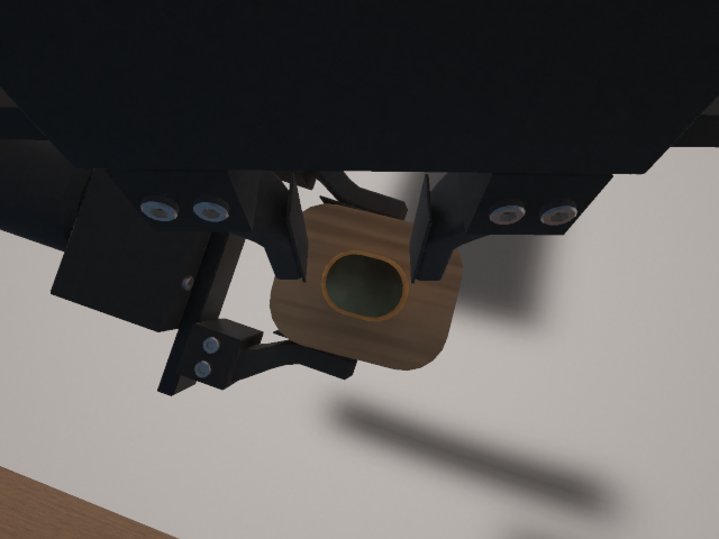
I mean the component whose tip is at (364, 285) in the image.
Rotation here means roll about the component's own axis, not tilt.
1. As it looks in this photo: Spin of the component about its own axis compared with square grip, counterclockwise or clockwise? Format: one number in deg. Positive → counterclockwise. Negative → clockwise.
+4
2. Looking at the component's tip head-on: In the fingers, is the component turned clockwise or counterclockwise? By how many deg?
4° counterclockwise
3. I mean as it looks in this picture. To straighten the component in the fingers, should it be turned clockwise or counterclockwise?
clockwise
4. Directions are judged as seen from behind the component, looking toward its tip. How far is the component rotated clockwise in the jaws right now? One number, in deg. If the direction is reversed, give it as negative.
+4
